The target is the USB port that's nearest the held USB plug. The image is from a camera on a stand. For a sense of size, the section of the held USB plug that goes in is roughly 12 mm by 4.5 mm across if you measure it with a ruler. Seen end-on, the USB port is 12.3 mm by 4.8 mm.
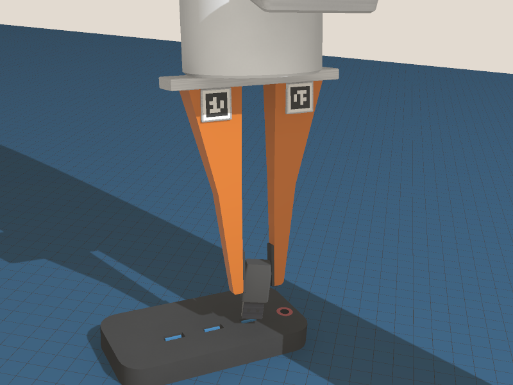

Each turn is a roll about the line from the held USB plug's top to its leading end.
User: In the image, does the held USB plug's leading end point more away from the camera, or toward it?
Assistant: away
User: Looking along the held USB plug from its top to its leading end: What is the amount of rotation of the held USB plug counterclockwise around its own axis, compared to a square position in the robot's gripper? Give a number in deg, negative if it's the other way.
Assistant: -21
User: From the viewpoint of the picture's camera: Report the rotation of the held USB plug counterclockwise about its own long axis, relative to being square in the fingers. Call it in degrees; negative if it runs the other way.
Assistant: -21
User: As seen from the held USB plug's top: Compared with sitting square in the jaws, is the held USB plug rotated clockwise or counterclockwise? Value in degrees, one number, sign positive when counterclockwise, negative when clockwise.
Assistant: -21
